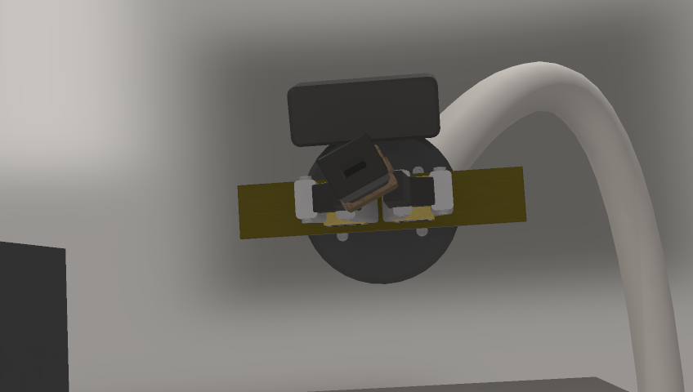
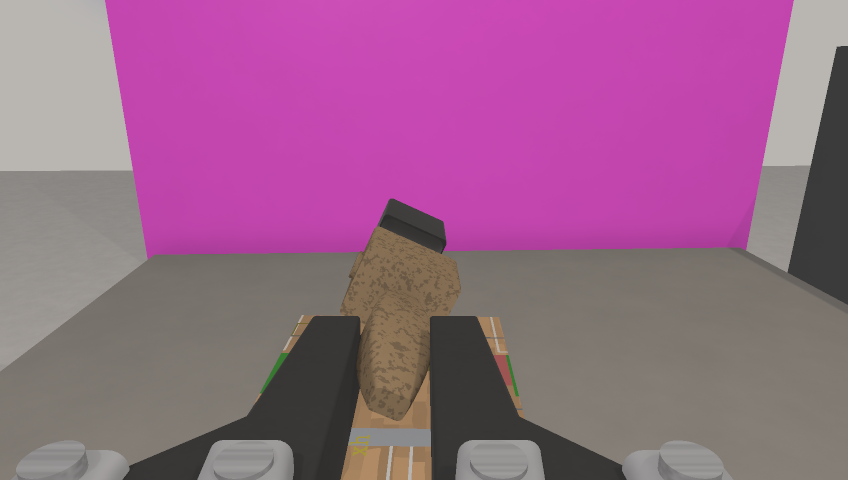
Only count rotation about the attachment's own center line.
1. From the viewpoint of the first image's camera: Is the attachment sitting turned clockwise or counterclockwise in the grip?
counterclockwise
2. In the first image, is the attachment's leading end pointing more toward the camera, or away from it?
toward
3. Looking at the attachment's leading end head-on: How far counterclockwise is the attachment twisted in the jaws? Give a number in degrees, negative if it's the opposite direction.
25.0
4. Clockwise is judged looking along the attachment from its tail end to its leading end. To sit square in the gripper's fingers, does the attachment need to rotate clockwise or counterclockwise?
counterclockwise
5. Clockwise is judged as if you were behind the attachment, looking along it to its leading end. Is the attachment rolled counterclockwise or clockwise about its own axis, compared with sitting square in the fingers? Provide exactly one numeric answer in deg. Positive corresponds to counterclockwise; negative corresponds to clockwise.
-25.0
